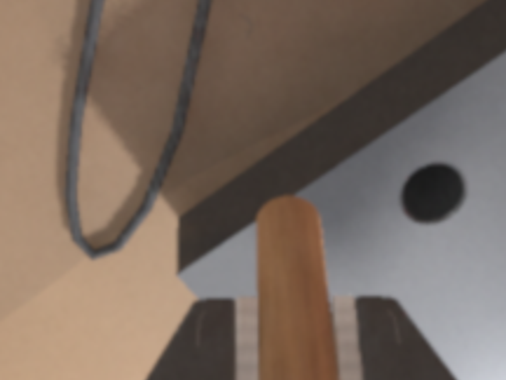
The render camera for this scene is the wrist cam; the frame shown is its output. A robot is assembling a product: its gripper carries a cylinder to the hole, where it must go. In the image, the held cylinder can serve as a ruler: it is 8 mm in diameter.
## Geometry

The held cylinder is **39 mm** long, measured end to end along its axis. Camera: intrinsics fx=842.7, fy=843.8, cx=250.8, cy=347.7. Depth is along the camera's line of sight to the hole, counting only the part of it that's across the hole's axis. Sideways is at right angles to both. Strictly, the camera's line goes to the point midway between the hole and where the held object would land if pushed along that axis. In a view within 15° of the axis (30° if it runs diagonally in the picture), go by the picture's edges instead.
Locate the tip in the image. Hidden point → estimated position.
(287, 218)
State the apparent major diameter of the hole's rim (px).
65 px
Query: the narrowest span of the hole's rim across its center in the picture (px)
54 px
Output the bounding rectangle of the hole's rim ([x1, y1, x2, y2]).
[402, 164, 464, 221]
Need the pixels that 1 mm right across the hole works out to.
6.6
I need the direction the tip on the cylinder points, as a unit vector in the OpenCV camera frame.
[0.00, -0.68, 0.73]
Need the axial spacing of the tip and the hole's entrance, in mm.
25.5 mm
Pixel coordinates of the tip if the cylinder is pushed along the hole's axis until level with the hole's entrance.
(272, 137)
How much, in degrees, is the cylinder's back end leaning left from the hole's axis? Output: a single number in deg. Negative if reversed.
5
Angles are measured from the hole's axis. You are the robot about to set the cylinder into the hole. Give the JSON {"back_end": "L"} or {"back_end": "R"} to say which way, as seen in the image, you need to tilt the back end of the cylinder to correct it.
{"back_end": "R"}
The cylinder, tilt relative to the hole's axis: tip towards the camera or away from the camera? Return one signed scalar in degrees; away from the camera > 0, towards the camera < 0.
-5
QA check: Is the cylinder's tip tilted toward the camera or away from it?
The tip is tilted 5° toward the camera.
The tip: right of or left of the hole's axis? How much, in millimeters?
left, 19.7 mm
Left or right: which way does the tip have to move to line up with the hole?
right
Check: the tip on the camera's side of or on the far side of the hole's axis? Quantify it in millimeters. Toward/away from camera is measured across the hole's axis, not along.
camera's side, 19.0 mm
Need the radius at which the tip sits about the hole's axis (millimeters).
27.4 mm
